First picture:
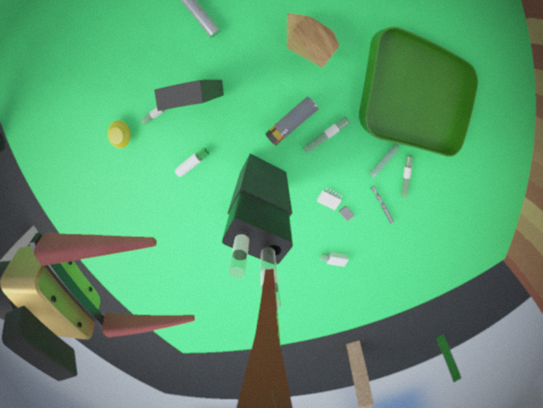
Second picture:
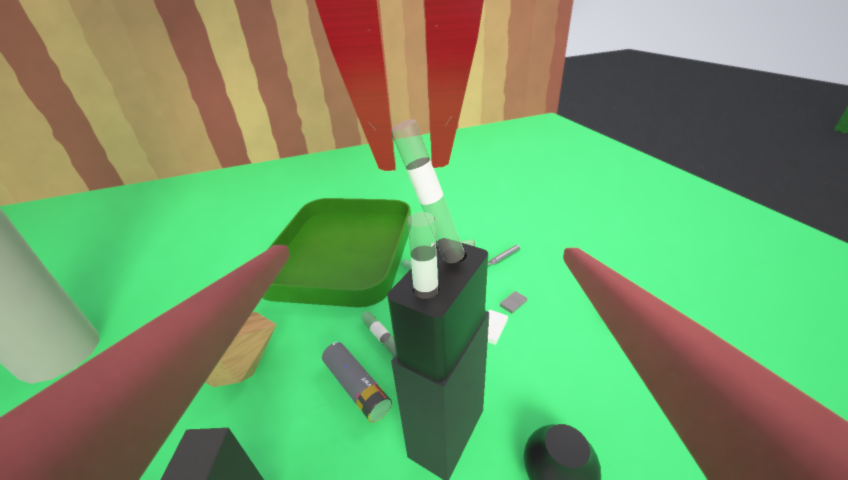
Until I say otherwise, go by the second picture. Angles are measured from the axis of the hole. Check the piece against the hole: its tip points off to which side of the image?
Right
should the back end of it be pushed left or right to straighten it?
right
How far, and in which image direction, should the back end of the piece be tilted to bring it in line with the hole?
17° to the right
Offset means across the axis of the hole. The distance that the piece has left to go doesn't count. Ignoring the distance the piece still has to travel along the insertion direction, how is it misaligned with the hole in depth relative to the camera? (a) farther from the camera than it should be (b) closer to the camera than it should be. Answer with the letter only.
b
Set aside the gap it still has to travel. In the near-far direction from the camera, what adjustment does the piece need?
Move it farther from the camera.
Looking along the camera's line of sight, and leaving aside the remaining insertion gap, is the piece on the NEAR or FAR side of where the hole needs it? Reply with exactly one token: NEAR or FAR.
NEAR
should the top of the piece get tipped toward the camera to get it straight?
yes
